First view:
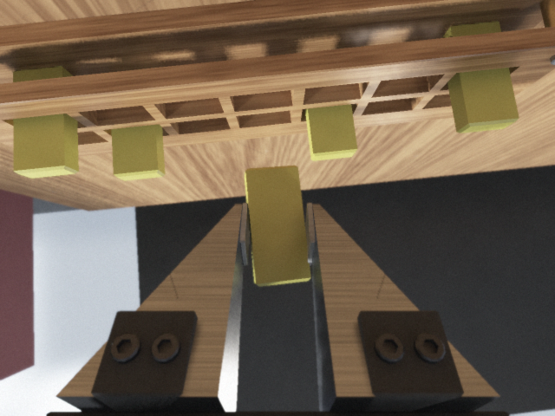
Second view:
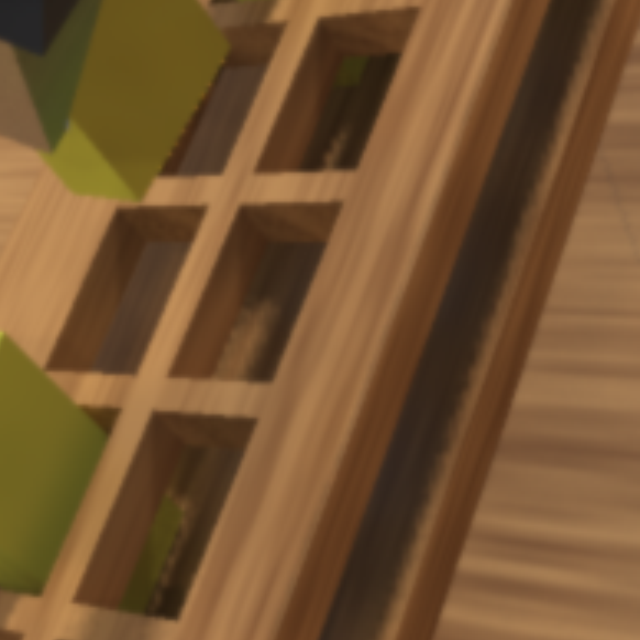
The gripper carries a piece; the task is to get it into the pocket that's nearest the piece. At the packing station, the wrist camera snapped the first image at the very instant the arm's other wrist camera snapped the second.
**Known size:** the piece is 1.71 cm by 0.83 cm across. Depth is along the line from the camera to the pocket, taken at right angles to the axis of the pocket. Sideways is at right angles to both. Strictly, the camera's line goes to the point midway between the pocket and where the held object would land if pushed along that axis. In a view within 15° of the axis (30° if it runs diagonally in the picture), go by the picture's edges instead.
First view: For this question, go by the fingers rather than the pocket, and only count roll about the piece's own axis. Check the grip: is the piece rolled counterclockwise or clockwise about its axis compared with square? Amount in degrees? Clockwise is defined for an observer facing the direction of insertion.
7 degrees clockwise

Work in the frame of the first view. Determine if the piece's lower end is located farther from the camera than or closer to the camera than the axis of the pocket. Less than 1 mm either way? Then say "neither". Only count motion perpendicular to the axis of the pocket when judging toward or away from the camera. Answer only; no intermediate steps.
closer

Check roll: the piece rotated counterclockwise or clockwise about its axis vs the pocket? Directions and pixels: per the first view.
clockwise

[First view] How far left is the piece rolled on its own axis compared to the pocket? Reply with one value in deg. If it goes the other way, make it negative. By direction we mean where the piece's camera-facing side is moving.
-8
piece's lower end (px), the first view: (270, 169)
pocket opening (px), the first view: (262, 101)
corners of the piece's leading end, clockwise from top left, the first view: (247, 168), (294, 165), (291, 170), (246, 173)
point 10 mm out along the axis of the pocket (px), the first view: (265, 128)
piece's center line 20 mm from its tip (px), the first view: (276, 229)
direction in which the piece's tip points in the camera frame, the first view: [-0.10, -0.99, 0.14]
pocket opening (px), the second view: (255, 289)
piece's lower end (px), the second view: (156, 127)
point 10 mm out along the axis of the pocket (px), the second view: (207, 230)
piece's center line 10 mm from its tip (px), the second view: (98, 52)
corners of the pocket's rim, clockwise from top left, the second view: (239, 203), (344, 201), (272, 383), (166, 377)
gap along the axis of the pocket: 25.6 mm
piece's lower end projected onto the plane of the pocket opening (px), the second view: (284, 291)
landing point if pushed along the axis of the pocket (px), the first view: (262, 96)

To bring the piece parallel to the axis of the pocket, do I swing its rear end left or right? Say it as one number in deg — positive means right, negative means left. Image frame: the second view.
0

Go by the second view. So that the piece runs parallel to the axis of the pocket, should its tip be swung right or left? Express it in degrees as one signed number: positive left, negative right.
0
